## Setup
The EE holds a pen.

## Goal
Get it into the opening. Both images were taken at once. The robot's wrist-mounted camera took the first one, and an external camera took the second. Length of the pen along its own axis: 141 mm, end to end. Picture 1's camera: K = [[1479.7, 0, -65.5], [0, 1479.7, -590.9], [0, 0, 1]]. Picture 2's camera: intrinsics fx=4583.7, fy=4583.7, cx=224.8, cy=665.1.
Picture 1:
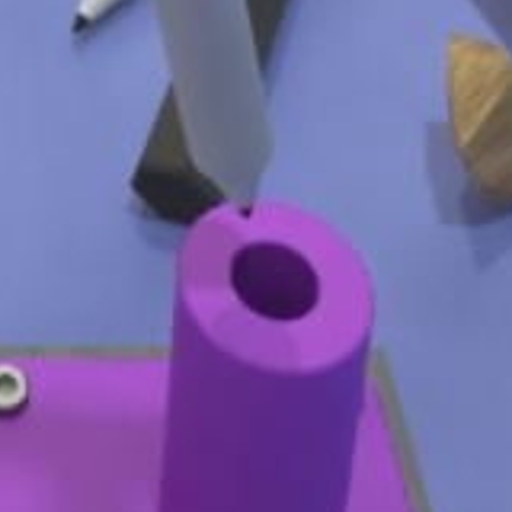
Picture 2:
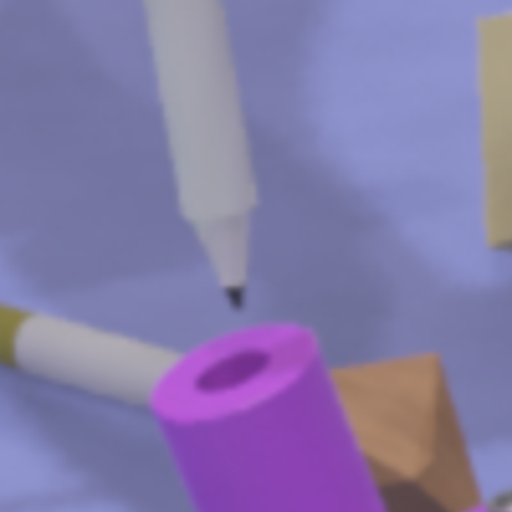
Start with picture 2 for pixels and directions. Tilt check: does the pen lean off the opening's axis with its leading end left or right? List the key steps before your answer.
Leading end at (238, 309)
30 mm back along its center line: (193, 60)
If it were straight, that would be at (146, 87)
The difference has a component of 53.9 px right
At about 8.7 px/mm, that's 53.9 / 8.7 = 6.2 mm
Its tail end leans asin(6.2 / 30) = 12° that way, so its leading end points left
Answer: Left
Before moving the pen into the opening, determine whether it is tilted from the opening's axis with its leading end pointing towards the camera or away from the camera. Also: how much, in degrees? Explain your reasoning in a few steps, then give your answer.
If it were straight, the pen would be seen about 66° from end-on
It's seen about 76° from end-on
Its tail end leans 76 - 66 = 10° away from the camera, so its leading end points towards the camera
Answer: Towards, 10°
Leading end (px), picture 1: (246, 214)
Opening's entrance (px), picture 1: (274, 279)
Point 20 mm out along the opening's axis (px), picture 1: (289, 140)
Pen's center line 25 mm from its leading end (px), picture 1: (213, 64)
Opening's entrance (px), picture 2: (231, 370)
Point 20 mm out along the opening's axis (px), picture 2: (171, 225)
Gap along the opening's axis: 7.4 mm
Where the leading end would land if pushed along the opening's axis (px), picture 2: (260, 362)
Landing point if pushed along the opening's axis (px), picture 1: (241, 264)
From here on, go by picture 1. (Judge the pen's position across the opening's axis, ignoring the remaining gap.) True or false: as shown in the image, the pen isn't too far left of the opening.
False
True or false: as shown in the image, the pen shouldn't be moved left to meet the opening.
True
